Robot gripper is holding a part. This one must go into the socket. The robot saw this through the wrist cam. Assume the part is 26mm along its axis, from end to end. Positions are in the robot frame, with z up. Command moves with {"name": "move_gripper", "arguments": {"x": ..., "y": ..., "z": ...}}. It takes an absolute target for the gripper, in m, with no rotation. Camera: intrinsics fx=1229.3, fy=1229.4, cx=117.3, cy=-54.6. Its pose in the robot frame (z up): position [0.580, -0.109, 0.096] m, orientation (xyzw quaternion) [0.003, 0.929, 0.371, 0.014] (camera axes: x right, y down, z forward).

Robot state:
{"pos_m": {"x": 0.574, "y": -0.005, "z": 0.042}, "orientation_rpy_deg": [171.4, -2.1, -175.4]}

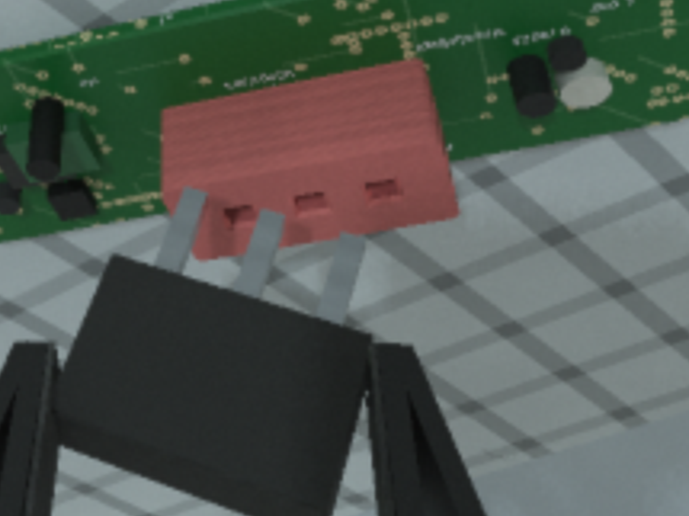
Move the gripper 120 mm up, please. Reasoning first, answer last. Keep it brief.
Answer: Now at {"x": 0.574, "y": -0.005, "z": 0.042}
Move by {"x": 0.000, "y": 0.000, "z": 0.120}
x: 0.574 + 0.000 = 0.574
y: -0.005 + 0.000 = -0.005
z: 0.042 + 0.120 = 0.162
Answer: {"name": "move_gripper", "arguments": {"x": 0.574, "y": -0.005, "z": 0.162}}

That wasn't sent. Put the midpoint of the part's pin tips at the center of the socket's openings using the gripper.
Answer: {"name": "move_gripper", "arguments": {"x": 0.569, "y": 0.006, "z": 0.033}}
